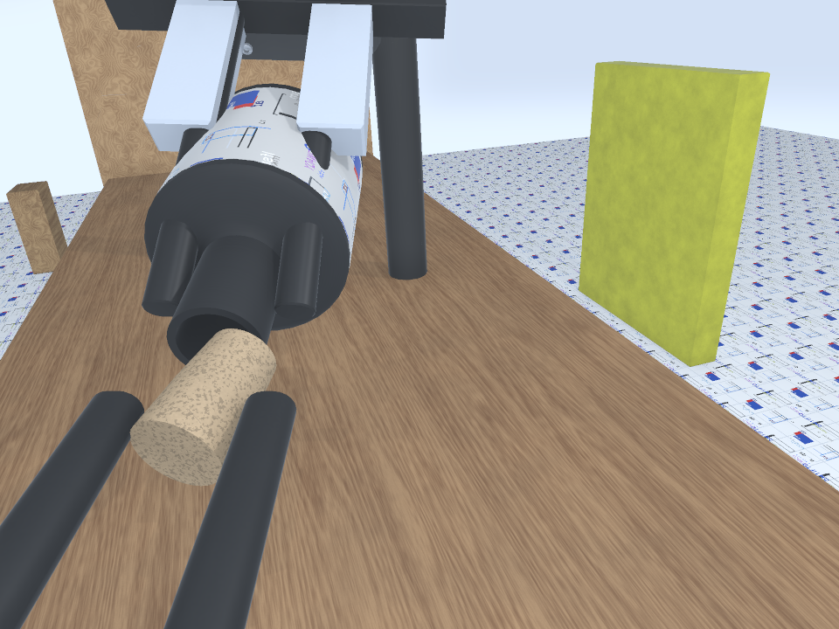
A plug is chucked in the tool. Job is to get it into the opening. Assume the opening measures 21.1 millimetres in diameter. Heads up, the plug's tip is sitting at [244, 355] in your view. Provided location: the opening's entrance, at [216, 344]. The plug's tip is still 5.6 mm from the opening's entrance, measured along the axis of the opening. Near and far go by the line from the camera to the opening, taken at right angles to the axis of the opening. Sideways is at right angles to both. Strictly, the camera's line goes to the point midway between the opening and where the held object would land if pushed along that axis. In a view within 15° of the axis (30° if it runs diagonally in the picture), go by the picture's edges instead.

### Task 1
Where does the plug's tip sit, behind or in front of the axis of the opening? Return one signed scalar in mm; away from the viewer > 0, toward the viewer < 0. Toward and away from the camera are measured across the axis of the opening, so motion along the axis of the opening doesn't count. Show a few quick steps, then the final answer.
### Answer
Tip at [244, 355], opening at [216, 344]
Gap along the axis ≈ 5.6 mm
Pushed straight in, it lands at [248, 340]
Its miss has a component of 12.8 px toward the viewer
Scale that way ≈ 2.67 px/mm
Offset = 12.8 / 2.67 = 4.8 mm
=> -4.8
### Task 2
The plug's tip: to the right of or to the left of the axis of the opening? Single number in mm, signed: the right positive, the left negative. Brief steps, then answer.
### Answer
Tip at [244, 355], opening at [216, 344]
Gap along the axis ≈ 5.6 mm
Pushed straight in, it lands at [248, 340]
Its miss has a component of 29.5 px to the right
Scale that way ≈ 3.9 px/mm
Offset = 29.5 / 3.9 = 7.6 mm
=> 7.6
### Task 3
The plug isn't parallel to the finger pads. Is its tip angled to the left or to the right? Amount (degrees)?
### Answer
Right, 15°
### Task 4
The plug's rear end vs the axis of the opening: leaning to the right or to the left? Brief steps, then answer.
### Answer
Tip at [244, 355]
30 mm back along its center line: [182, 445]
If it were straight, that would be at [214, 449]
The difference has a component of 32.0 px to the left
At about 4.7 px/mm, that's 32.0 / 4.7 = 6.8 mm
Its rear end leans asin(6.8 / 30) = 13° that way, so its tip points to the right
=> Left
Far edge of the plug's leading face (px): [237, 375]
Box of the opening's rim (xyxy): [175, 314, 256, 371]
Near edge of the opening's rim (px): [224, 316]
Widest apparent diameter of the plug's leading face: 70 px
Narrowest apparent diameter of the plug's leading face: 43 px
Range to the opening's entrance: 17.2 cm
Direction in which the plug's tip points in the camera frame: [0.24, -0.62, 0.75]
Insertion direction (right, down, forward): [0.00, -0.64, 0.76]
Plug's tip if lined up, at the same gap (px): [210, 358]
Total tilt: 14°
